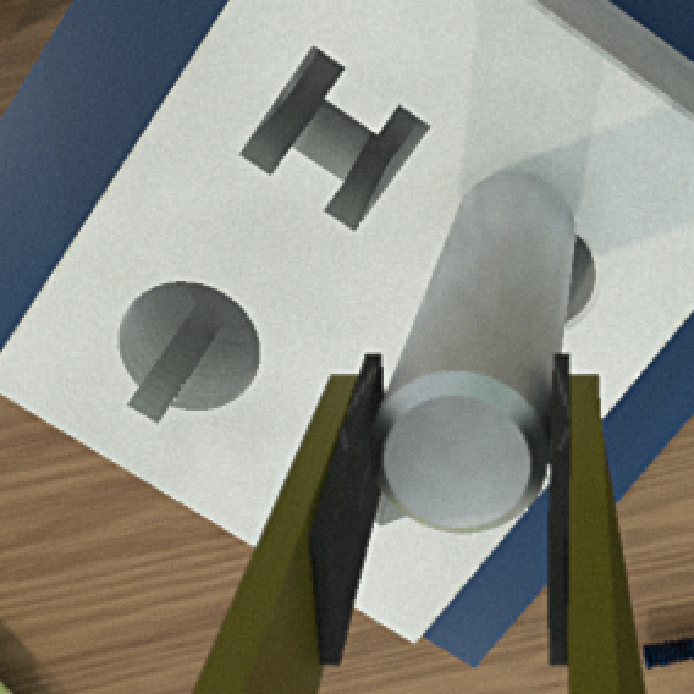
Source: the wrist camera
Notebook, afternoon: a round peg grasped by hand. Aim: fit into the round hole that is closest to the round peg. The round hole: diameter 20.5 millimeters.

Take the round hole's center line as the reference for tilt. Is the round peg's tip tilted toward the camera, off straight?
No.
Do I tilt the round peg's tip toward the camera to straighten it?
Yes.
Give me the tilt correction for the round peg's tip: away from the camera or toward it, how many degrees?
Toward the camera, 2°
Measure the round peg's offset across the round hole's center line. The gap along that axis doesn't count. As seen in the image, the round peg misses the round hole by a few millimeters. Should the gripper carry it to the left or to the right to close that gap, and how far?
To the right, 4.6 mm
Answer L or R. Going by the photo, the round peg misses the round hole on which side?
L
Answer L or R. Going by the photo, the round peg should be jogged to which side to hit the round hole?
R
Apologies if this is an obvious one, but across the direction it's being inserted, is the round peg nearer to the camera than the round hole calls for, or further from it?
nearer
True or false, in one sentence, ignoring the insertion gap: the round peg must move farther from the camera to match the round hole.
True, it must move farther from the camera.
